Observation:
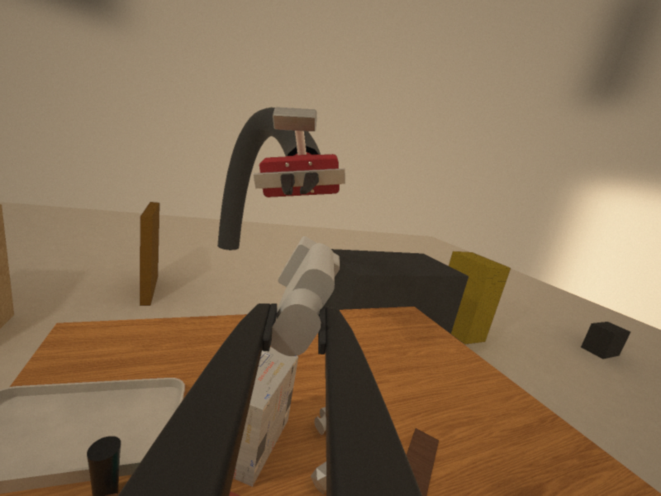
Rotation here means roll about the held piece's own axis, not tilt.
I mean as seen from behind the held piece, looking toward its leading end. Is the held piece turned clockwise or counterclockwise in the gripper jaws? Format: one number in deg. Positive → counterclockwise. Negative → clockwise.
-25.7
